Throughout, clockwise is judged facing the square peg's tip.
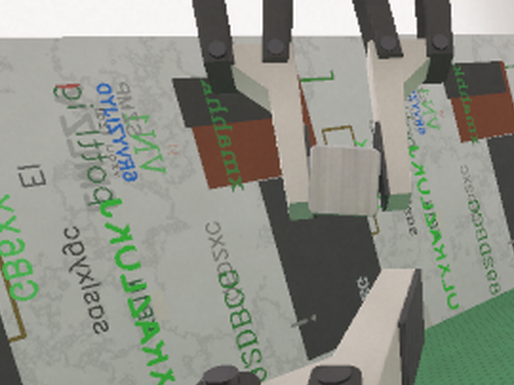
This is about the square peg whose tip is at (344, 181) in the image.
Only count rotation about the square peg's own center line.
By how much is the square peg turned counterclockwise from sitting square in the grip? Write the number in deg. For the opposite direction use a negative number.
-8
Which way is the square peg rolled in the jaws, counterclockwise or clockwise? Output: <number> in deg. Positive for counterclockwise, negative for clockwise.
-8
